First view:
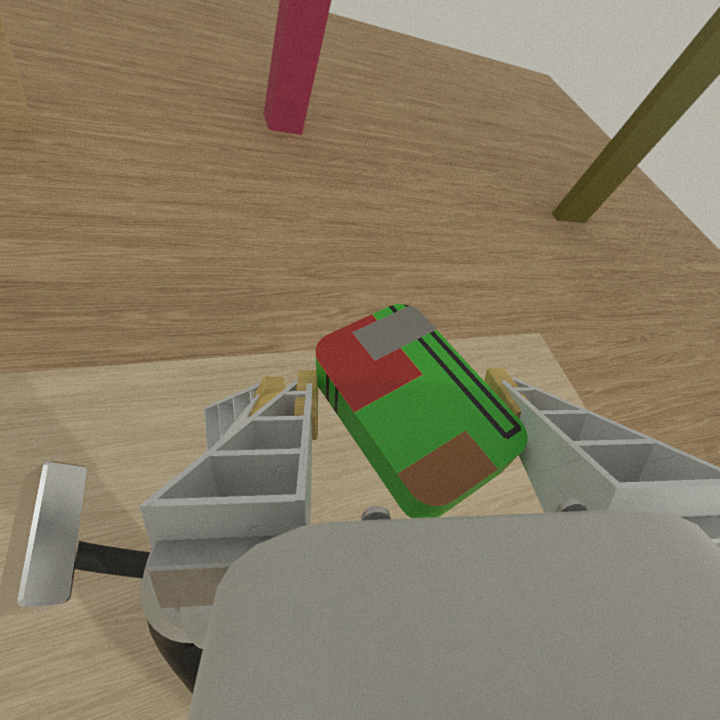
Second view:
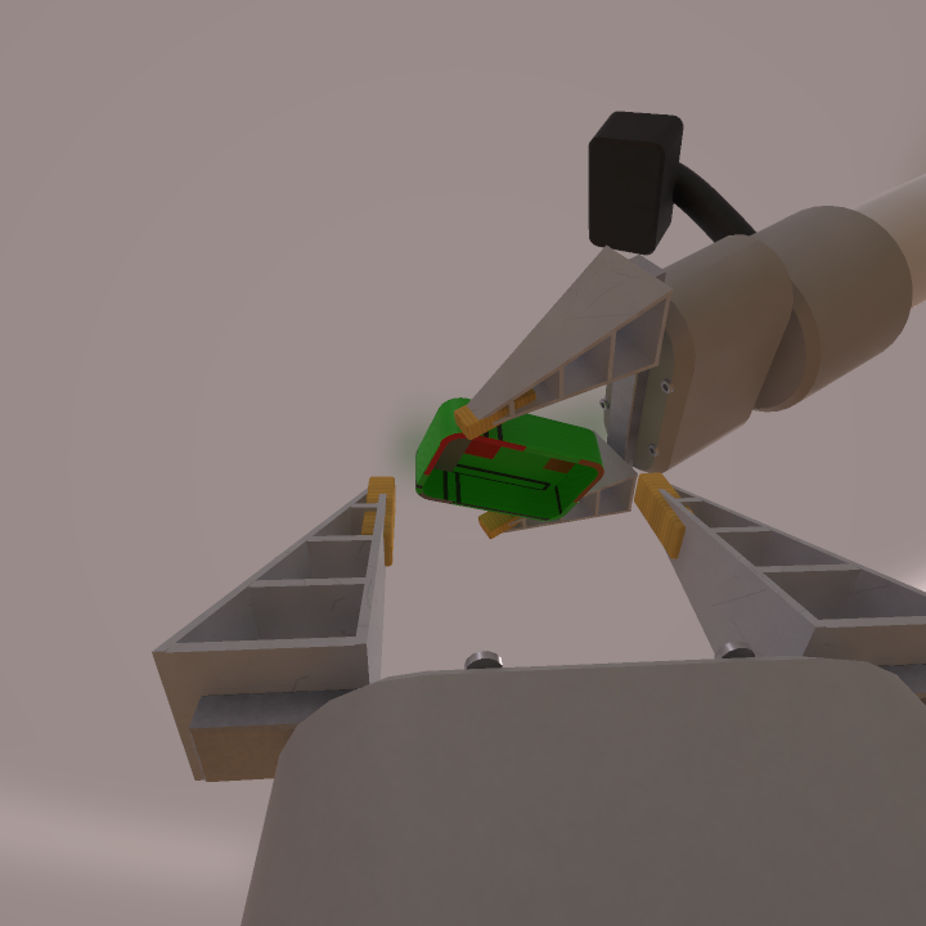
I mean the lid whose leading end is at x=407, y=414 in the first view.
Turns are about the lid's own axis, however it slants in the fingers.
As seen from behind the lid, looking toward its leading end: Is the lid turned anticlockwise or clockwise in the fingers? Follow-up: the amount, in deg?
30° anticlockwise
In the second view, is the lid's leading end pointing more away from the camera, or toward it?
toward
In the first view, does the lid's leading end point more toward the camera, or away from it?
away
